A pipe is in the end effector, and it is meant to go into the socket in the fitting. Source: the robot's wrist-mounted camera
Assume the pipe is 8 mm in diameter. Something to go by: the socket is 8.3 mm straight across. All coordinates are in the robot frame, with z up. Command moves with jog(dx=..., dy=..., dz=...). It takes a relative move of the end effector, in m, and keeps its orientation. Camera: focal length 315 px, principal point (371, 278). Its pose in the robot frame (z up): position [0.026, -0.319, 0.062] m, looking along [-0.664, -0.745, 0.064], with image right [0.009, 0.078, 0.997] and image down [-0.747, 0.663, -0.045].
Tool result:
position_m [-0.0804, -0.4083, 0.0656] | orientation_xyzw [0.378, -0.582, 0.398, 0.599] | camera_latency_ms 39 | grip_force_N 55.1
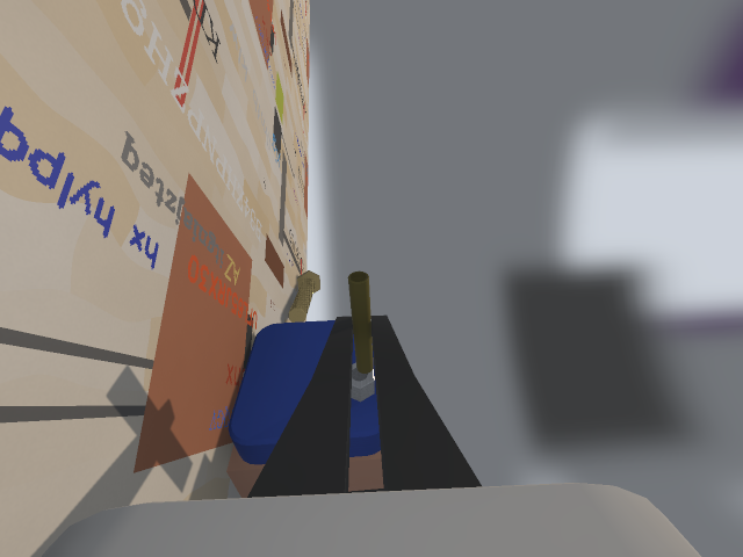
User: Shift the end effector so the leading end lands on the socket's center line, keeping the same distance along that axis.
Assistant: jog(dx=-0.0001, dy=-0.0011, dz=-0.0028)
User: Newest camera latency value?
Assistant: 39 ms
